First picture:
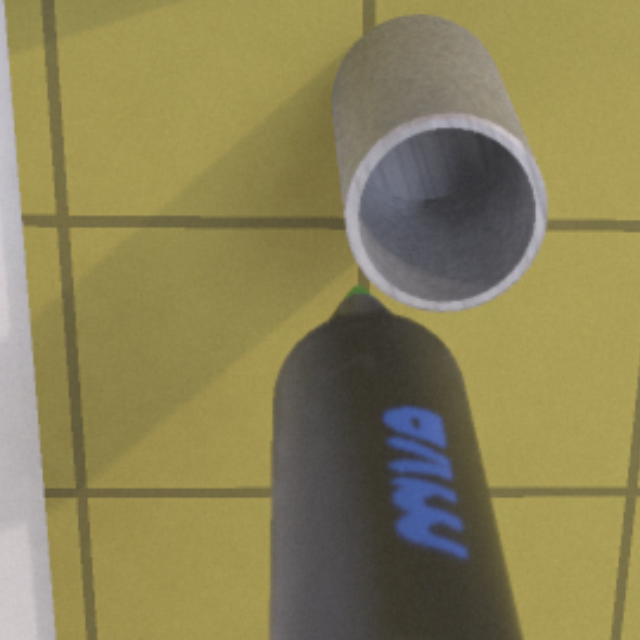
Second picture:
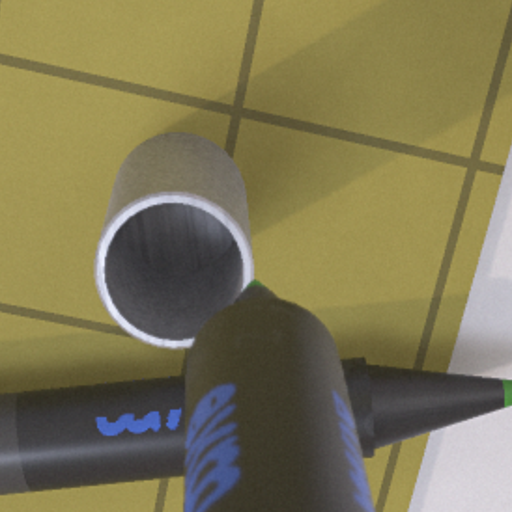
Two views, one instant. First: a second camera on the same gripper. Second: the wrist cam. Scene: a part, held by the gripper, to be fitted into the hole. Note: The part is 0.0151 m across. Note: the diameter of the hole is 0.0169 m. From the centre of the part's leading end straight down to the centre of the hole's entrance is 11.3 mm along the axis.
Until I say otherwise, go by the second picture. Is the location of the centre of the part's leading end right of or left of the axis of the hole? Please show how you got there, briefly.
Leading end at (254, 286), hole at (174, 273)
Gap along the axis ≈ 11.3 mm
Pushed straight in, it lands at (252, 260)
Its miss has a component of 78.2 px right
Scale that way ≈ 8.29 px/mm
Offset = 78.2 / 8.29 = 9.4 mm
=> right
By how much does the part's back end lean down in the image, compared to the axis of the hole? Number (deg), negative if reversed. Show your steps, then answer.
Leading end at (254, 286)
50 mm back along its center line: (274, 470)
If it were straight, that would be at (272, 448)
The difference has a component of 22.3 px down in the image
At about 11.03 px/mm, that's 22.3 / 11.03 = 2.0 mm
Its back end leans asin(2.0 / 50) = 2° that way, so its leading end points up in the image
=> 2
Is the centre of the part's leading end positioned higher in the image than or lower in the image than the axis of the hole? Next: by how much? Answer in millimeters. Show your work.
Leading end at (254, 286), hole at (174, 273)
Gap along the axis ≈ 11.3 mm
Pushed straight in, it lands at (252, 260)
Its miss has a component of 11.3 px up in the image
Scale that way ≈ 8.2 px/mm
Offset = 11.3 / 8.2 = 1.4 mm
=> higher, 1.4 mm
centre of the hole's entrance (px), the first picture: (447, 217)
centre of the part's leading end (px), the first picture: (358, 293)
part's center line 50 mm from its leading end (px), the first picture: (383, 533)
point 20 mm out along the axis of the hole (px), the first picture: (467, 292)
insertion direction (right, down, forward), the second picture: [-0.05, -0.47, 0.88]
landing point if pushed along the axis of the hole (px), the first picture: (352, 251)
